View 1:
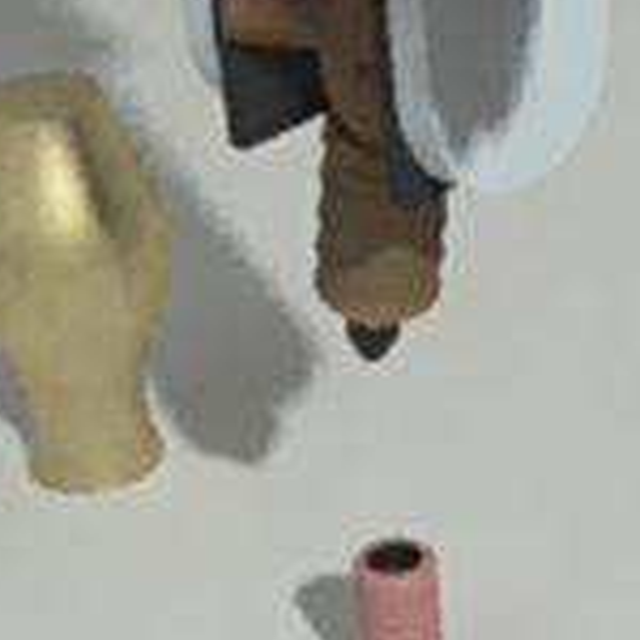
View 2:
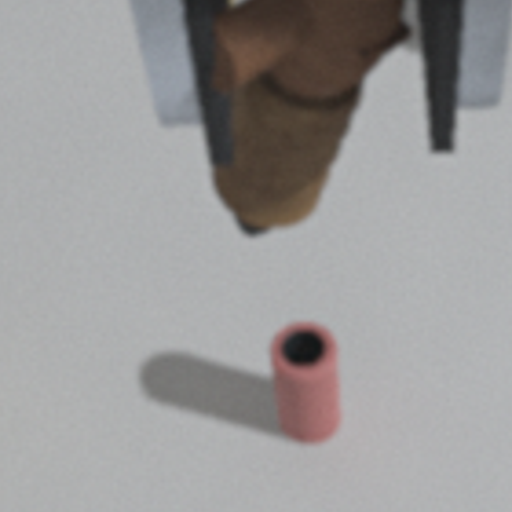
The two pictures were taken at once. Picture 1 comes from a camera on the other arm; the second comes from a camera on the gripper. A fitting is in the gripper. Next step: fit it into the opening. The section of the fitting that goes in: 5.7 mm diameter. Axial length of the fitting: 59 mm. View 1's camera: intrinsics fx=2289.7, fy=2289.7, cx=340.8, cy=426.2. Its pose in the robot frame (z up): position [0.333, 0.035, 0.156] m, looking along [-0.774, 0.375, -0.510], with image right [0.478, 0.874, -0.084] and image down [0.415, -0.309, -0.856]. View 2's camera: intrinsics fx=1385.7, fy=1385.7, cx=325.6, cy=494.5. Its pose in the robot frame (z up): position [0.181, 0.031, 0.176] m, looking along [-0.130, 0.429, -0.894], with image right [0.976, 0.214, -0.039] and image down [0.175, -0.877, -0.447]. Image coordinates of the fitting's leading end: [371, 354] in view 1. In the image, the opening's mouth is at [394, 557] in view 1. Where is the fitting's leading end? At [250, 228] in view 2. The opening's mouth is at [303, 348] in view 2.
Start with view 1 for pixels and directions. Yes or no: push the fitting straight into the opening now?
No. Swing the fitting's rear end 7 degrees to the left and 15 degrees further from the camera, pivoting on its tip. Shift the fitting 0.5 mm to the right and 6.6 mm nearer to the camera. Then guide it straight in.
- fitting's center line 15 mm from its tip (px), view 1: [379, 246]
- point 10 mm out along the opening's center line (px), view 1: [387, 479]
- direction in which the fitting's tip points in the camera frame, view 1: [-0.05, 0.70, 0.71]
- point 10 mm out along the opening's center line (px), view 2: [299, 306]
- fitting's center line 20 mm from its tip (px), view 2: [284, 129]
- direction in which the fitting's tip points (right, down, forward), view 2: [-0.24, 0.37, 0.90]
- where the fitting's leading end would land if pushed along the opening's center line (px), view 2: [264, 325]
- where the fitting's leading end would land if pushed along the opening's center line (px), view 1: [386, 525]
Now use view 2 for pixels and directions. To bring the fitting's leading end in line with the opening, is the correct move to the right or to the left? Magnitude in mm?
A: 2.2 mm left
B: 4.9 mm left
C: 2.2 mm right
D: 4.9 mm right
D
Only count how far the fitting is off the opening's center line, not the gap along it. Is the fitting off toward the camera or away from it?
away
